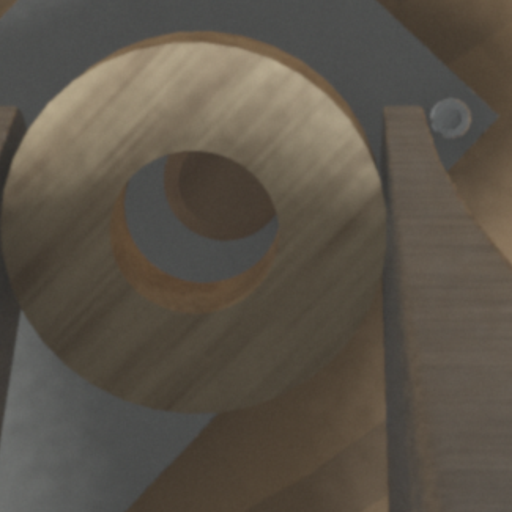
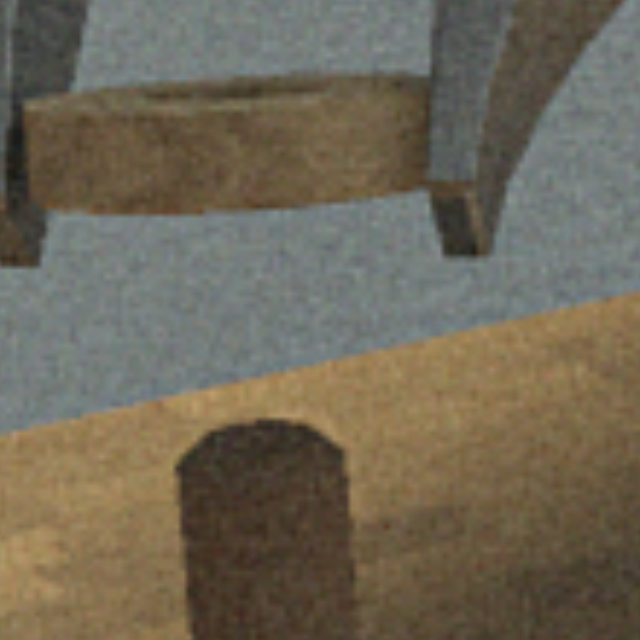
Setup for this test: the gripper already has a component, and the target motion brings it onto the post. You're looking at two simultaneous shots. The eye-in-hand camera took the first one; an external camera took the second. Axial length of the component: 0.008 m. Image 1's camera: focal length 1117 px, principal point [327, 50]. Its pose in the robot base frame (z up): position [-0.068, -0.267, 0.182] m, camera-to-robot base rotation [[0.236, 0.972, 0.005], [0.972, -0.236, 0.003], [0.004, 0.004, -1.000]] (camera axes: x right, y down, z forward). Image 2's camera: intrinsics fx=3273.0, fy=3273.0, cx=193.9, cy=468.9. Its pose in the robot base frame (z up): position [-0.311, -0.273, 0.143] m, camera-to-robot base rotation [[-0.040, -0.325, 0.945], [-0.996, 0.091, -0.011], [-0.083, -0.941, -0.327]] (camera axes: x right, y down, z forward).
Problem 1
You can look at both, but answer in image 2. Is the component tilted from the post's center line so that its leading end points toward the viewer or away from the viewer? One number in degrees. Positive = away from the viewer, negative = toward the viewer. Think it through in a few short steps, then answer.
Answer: Leading end at [238, 188]
10 mm back along its center line: [231, 63]
If it were straight, that would be at [228, 66]
The difference has a component of 3.8 px away from the viewer
At about 2.67 px/mm, that's 3.8 / 2.67 = 1.4 mm
Its back end leans asin(1.4 / 10) = 8° that way, so its leading end points toward the viewer
Answer: -8
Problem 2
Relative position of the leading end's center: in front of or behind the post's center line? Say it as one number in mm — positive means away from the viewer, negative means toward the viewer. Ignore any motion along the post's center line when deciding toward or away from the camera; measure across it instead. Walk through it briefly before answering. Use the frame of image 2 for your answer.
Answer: Leading end at [238, 188], post at [258, 439]
Gap along the axis ≈ 21.3 mm
Pushed straight on, it lands at [258, 439]
Its miss has a component of 0.7 px toward the viewer
Scale that way ≈ 3.89 px/mm
Offset = 0.7 / 3.89 = 0.2 mm
Answer: -0.2
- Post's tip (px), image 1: [223, 181]
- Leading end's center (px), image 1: [203, 207]
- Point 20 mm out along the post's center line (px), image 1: [204, 207]
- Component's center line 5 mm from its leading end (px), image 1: [197, 223]
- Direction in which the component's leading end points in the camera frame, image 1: [-0.01, -0.15, 0.99]
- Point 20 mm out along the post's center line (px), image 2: [239, 203]
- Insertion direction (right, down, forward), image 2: [0.08, 0.94, 0.33]
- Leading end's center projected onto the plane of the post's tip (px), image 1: [223, 180]
